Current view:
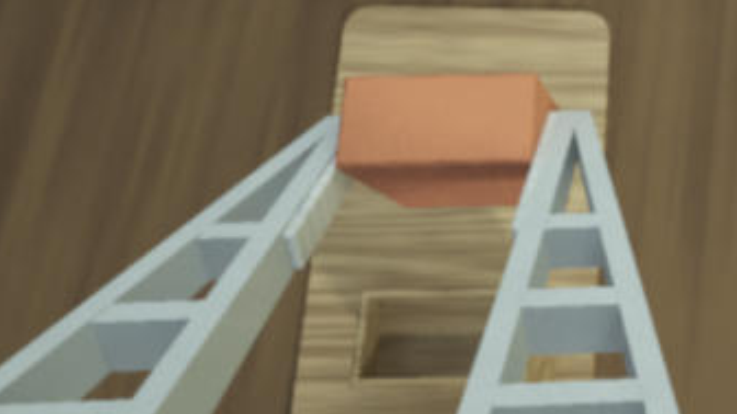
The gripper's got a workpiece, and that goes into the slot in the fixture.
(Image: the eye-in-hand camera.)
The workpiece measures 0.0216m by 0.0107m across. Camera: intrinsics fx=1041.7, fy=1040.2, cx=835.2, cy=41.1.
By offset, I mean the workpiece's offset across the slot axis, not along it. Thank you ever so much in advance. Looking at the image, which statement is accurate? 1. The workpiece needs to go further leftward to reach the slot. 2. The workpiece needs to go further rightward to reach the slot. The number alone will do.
1
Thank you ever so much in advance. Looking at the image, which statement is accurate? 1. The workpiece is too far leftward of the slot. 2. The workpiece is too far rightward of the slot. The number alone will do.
2
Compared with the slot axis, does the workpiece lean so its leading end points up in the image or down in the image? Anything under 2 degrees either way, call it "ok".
ok
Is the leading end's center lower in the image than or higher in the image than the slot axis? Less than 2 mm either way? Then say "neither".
higher
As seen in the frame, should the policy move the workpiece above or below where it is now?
Below
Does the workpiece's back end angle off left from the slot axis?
yes
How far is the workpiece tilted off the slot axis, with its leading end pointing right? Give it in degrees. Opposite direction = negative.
3
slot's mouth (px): (442, 336)
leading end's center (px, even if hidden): (491, 168)
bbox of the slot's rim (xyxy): [358, 294, 523, 379]
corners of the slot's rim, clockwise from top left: (368, 296), (523, 294), (518, 376), (358, 379)
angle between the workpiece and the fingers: 45 degrees
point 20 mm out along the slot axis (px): (409, 328)
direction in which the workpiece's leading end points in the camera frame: [-0.07, 0.33, 0.94]
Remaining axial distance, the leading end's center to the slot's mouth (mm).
Hard to tell when looking along the axis: roughly 13 to 32 mm. A look from the side would help.
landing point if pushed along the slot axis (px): (516, 197)
